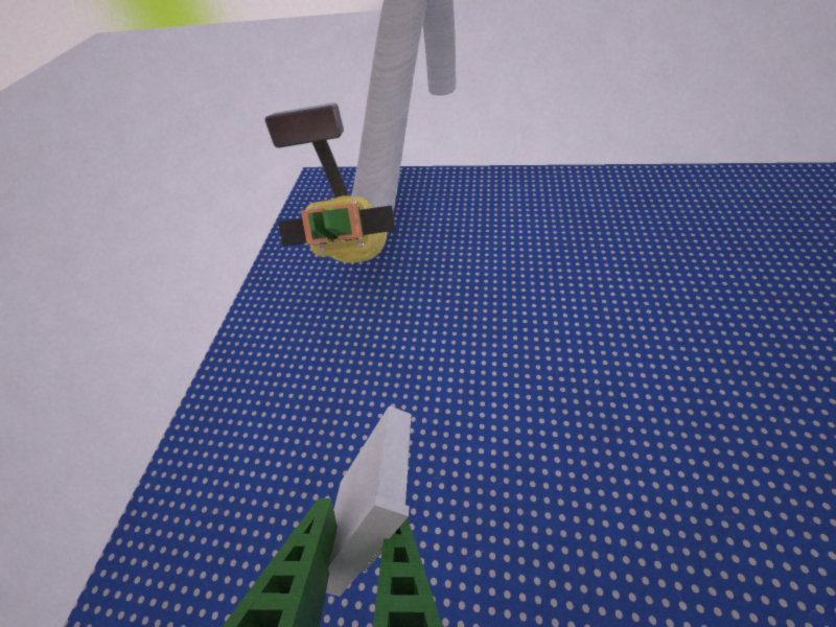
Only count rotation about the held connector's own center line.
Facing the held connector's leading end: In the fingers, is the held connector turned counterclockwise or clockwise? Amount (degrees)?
Counterclockwise, 28°
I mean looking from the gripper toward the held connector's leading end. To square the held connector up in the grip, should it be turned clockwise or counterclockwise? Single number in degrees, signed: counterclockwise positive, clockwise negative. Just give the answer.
28
